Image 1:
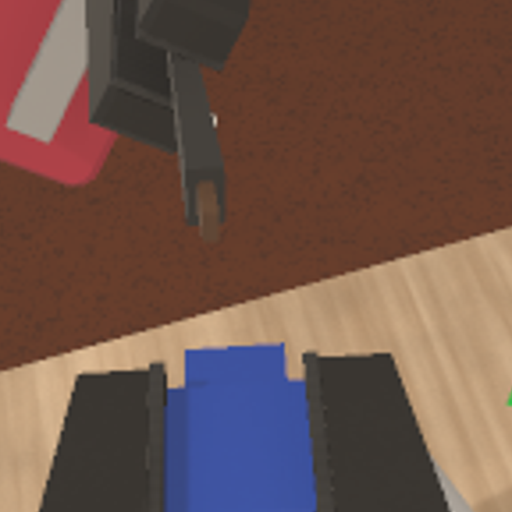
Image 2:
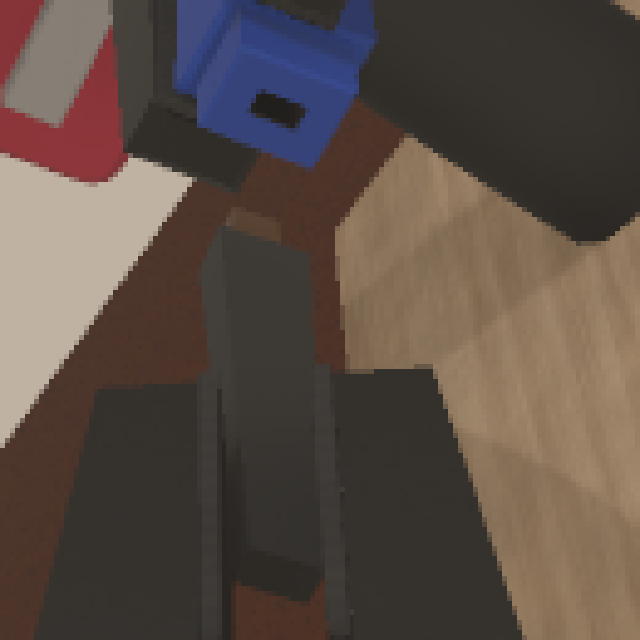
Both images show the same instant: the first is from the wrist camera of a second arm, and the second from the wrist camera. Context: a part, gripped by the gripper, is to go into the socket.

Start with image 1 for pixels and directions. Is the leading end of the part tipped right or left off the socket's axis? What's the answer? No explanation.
right

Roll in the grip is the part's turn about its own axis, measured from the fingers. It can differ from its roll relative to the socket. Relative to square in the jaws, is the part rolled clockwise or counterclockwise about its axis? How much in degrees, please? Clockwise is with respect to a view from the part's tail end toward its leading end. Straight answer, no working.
clockwise, 26 degrees

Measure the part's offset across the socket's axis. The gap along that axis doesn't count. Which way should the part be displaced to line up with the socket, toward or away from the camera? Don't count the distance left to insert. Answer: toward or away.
away

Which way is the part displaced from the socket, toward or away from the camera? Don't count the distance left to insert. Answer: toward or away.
toward
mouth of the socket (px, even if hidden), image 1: (238, 390)
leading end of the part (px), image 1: (211, 227)
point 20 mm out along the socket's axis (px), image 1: (233, 266)
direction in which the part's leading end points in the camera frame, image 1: [0.10, 0.52, -0.85]
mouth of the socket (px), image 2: (278, 110)
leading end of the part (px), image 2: (251, 222)
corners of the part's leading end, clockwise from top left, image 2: (233, 205), (277, 220), (269, 238), (224, 224)
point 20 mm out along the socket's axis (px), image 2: (285, 246)
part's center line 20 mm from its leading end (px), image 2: (262, 368)
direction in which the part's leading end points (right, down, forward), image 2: [-0.02, -0.42, 0.91]
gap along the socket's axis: 21.6 mm
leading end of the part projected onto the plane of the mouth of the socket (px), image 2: (246, 76)
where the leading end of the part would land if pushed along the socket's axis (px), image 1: (214, 358)

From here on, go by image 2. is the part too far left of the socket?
yes

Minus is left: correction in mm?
2.6 mm
